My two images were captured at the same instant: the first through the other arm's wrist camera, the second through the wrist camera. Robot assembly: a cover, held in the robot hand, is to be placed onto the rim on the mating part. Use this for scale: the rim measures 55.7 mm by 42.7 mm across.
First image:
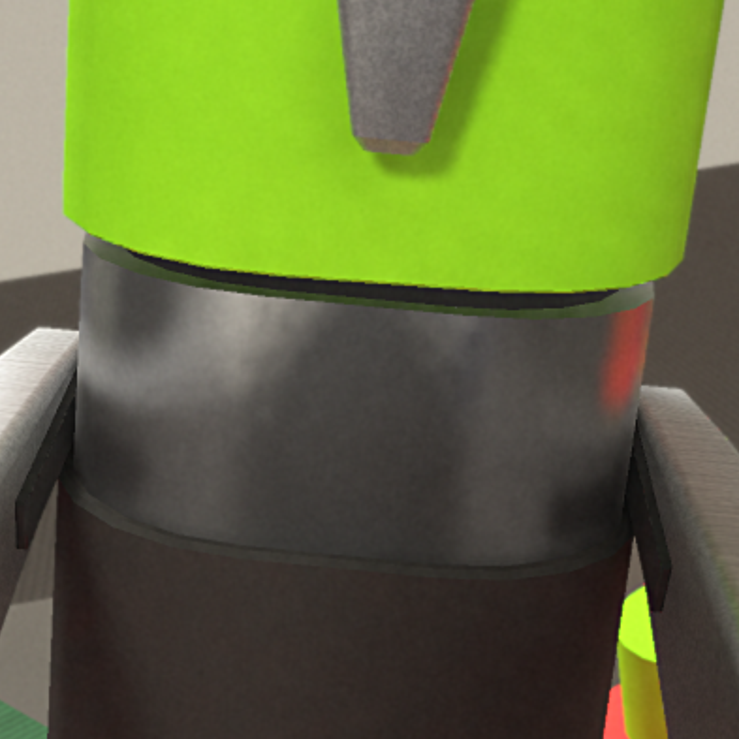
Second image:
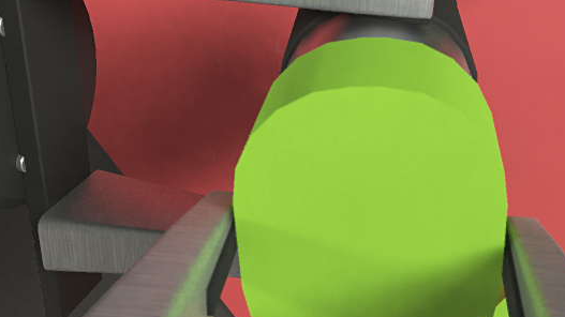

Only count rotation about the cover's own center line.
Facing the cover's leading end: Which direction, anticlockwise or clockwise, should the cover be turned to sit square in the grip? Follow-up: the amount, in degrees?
anticlockwise, 5°
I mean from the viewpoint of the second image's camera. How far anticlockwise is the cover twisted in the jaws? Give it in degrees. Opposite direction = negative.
+5
